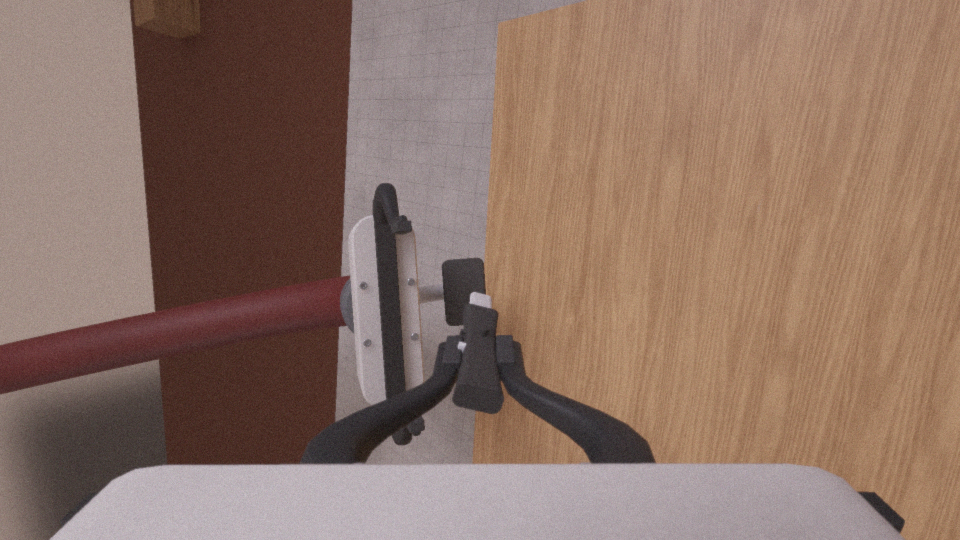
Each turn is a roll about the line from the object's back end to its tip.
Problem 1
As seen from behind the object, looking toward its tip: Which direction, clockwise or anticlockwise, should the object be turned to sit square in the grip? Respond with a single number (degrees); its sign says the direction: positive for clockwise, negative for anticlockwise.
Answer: -16

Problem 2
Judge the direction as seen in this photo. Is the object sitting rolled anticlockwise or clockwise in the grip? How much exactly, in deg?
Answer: 16° clockwise

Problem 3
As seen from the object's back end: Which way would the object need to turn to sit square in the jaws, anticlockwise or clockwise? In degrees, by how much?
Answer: 16° anticlockwise
